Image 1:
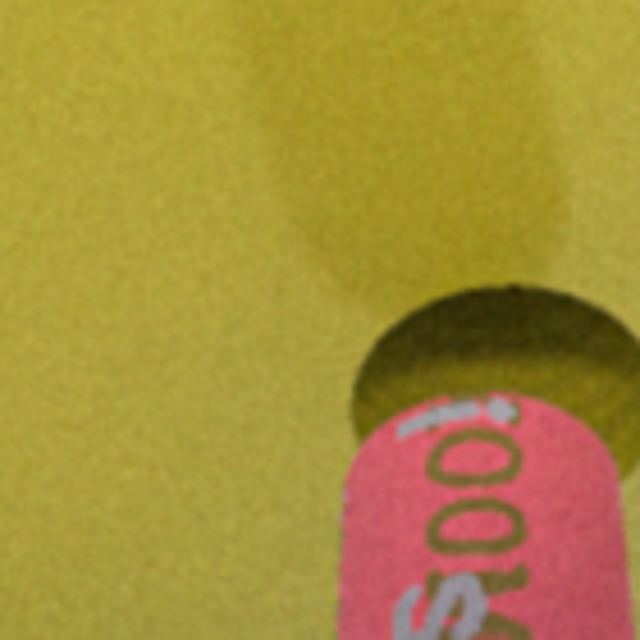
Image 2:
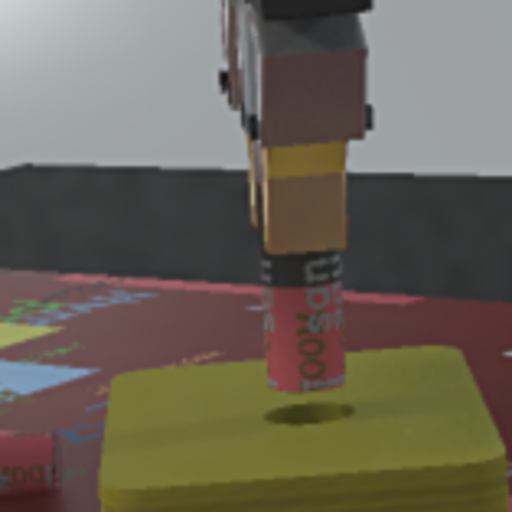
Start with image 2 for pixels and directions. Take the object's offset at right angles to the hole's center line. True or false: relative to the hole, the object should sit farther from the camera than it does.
True
